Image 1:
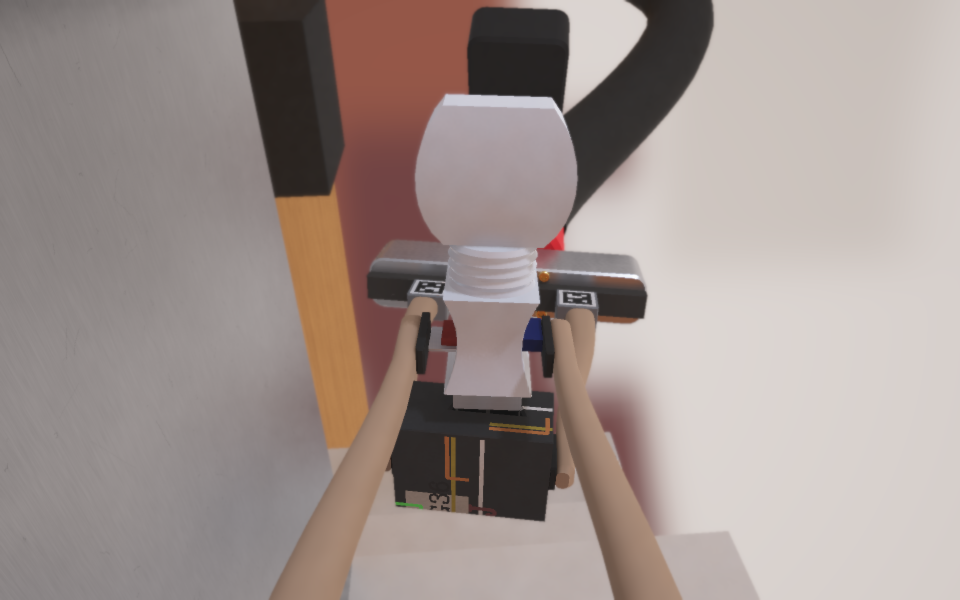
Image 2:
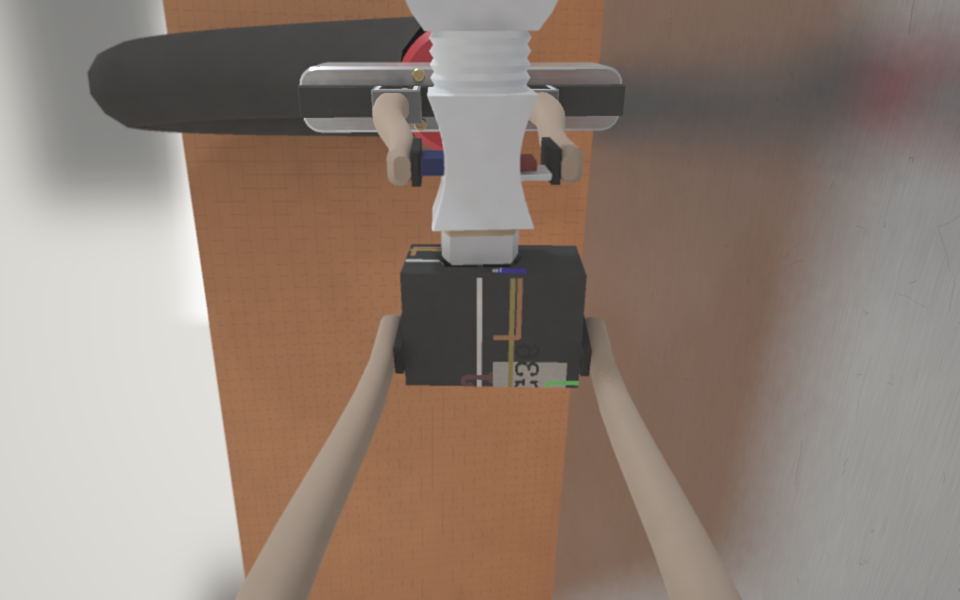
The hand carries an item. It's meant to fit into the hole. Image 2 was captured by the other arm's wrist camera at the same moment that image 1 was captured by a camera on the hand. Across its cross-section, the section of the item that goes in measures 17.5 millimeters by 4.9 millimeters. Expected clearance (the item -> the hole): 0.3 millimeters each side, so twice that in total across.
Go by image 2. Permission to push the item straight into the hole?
Not yet. Turn the item 5° clockwise, as seen from its tail end. Then push it straight in.
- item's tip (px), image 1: x=486, y=403
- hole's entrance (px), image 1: x=488, y=404
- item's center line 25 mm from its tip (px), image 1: x=490, y=323
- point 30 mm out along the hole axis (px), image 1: x=491, y=306
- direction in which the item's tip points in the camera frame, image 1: [-0.02, 0.85, 0.52]
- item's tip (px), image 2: x=480, y=260
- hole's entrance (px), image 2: x=479, y=261
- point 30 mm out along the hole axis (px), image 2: x=479, y=125
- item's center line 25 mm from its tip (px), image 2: x=480, y=149
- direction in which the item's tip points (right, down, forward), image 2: [0.00, 0.91, 0.41]
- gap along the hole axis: 0.2 mm
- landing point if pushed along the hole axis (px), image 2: x=480, y=261
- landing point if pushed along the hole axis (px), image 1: x=486, y=404

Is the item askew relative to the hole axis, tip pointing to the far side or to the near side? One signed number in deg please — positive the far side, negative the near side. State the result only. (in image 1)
0

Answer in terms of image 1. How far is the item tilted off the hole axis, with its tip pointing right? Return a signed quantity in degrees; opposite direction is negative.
0
